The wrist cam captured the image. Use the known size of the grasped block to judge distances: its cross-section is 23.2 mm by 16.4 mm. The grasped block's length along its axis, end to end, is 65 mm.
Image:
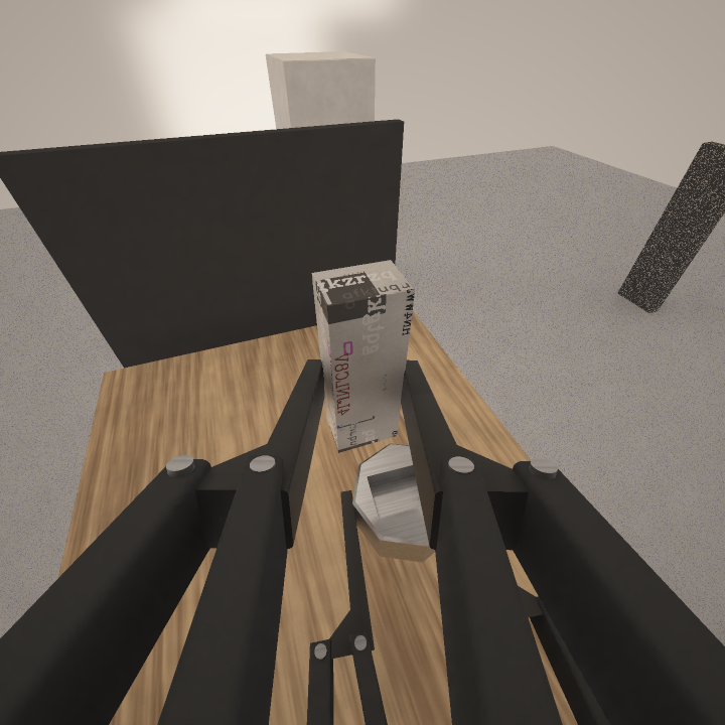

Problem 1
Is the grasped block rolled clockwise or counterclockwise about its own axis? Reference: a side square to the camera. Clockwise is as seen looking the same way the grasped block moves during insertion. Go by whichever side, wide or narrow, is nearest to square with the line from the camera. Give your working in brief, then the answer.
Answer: Across its tip, its midline runs from [332, 435] to [389, 419]
Square to the camera, that would run from [331, 427] to [391, 427]
So it's rolled about 19° counterclockwise
Final answer: Counterclockwise
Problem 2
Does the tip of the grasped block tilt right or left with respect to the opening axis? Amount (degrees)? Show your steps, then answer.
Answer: Tip at [361, 427]
50 mm back along its center line: [361, 325]
If it were straight, that would be at [355, 326]
The difference has a component of 5.9 px right
At about 3.42 px/mm, that's 5.9 / 3.42 = 1.7 mm
Its back end leans asin(1.7 / 50) = 2° that way, so its tip points left
Final answer: Left, 2°
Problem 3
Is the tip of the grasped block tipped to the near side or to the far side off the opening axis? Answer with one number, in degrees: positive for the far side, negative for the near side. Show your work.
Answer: If it were straight, the grasped block would be seen about 36° from end-on
It's seen about 36° from end-on
Its back end leans 36 - 36 = 0°
Final answer: 0
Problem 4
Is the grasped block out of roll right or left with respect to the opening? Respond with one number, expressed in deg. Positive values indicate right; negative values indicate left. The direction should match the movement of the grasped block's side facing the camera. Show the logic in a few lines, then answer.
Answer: Across its tip, its midline runs from [332, 435] to [389, 419]
Matched to the opening, that would run from [331, 433] to [389, 421]
So it's rolled about 5° right
Final answer: +5
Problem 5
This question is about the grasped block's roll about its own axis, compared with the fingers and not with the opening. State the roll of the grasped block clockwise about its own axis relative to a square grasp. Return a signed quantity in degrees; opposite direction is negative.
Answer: -19
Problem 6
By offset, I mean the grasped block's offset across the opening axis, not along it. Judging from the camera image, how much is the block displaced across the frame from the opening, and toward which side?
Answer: 17.0 mm toward the left
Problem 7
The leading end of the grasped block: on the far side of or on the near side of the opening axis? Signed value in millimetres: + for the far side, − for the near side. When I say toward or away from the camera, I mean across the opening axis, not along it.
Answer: +1.6
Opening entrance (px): [400, 489]
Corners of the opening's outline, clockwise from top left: [366, 476], [420, 463], [436, 502], [378, 517]
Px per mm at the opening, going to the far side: 2.0
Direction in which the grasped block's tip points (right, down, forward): [0.00, 0.72, 0.69]
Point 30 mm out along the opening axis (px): [403, 454]
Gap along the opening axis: 45.7 mm
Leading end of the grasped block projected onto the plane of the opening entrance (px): [364, 484]
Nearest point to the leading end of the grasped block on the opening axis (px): [405, 432]
